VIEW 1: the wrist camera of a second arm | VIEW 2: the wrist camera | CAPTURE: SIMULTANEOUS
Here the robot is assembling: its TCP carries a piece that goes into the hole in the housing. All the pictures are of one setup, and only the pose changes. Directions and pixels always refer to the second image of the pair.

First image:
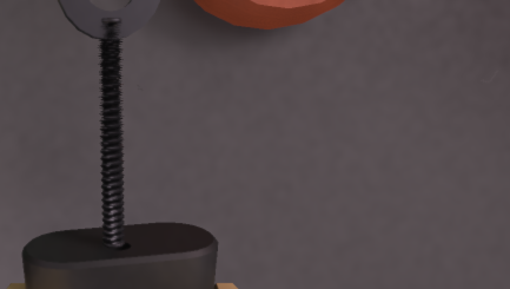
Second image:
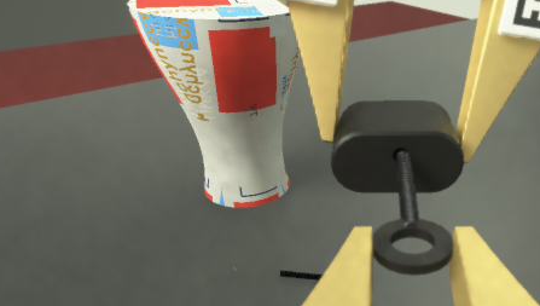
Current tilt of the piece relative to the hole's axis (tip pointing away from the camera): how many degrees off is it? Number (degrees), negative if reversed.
-0.9
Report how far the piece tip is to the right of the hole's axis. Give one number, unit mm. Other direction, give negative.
1

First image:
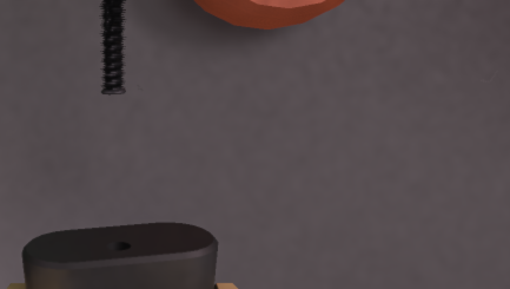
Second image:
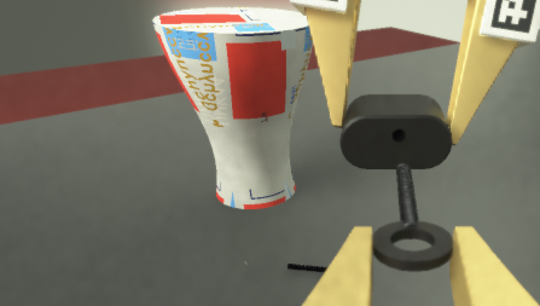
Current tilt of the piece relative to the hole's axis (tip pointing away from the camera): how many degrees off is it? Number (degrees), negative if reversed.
1.6
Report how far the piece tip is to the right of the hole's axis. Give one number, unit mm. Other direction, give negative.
0

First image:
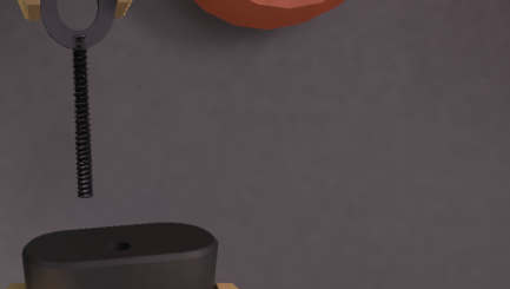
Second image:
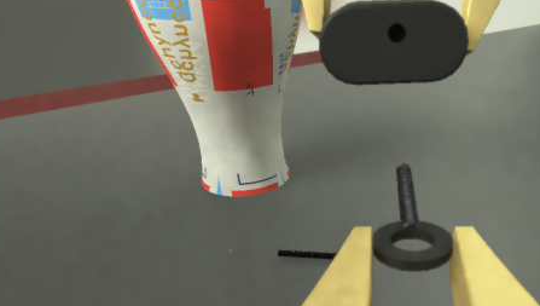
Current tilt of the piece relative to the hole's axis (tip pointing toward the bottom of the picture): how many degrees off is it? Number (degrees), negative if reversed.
0.0
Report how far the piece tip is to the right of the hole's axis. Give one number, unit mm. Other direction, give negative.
2

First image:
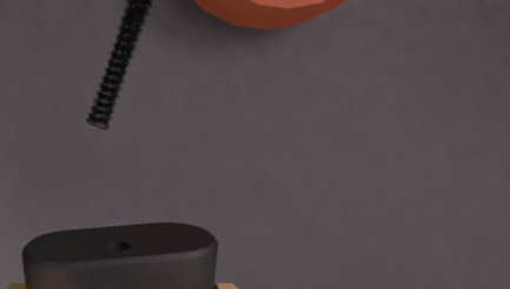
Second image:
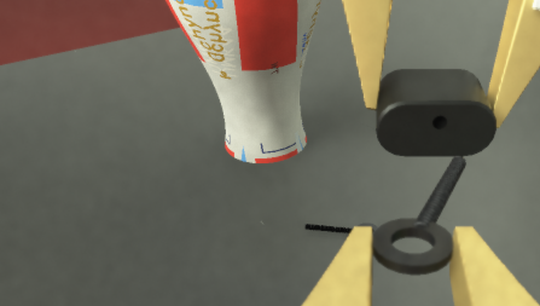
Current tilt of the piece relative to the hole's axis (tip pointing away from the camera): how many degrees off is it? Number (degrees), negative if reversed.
11.6
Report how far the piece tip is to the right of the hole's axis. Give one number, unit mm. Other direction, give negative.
2

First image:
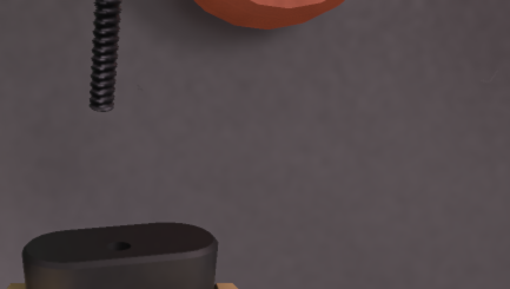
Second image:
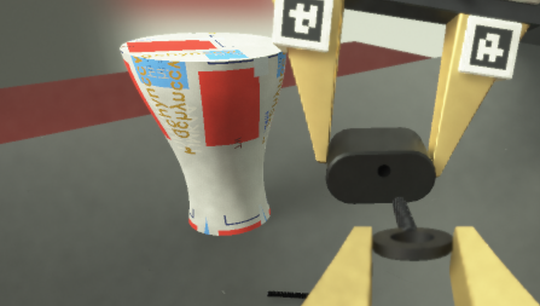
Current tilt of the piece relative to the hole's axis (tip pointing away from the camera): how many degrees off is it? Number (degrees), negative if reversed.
14.9
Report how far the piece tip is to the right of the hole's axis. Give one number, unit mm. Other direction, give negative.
2
